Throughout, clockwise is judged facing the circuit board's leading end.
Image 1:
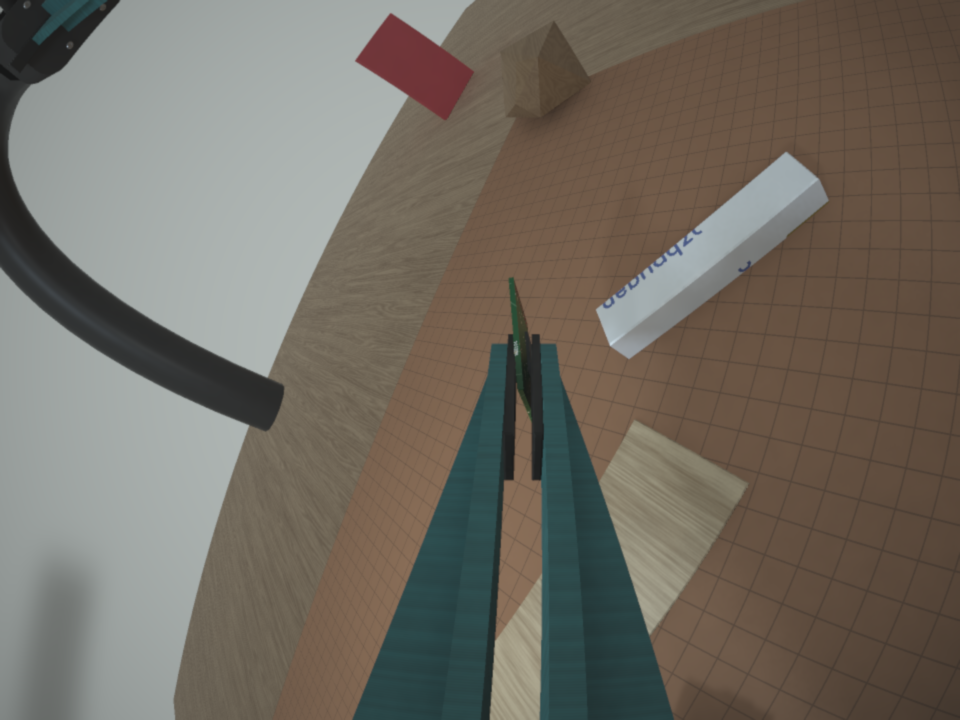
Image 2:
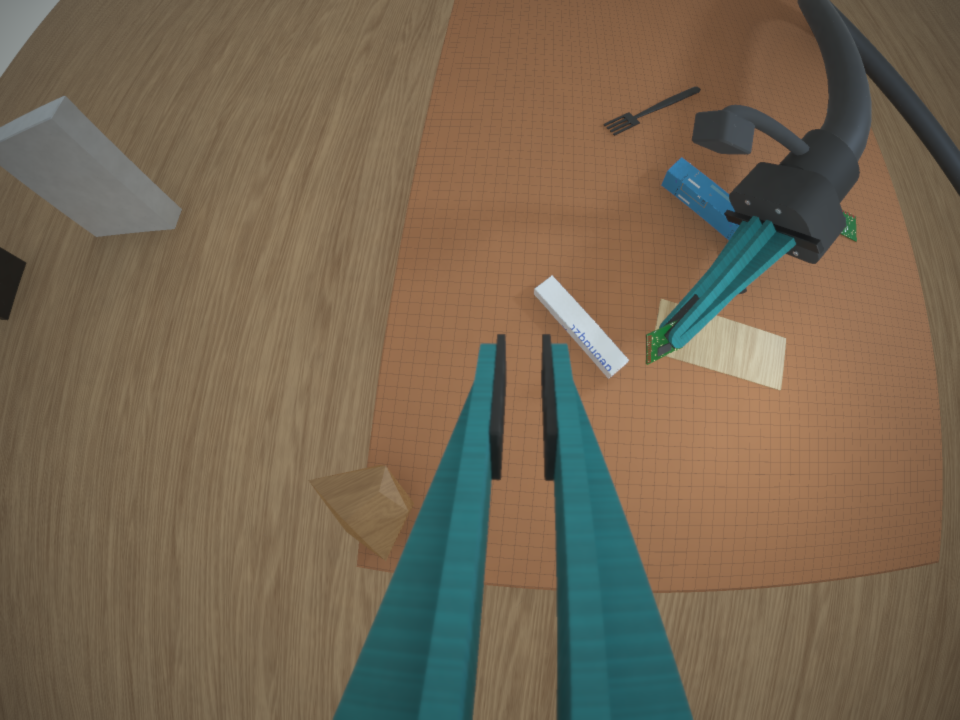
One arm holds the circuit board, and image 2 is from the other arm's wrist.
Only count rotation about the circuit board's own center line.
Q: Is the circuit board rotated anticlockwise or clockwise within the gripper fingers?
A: clockwise
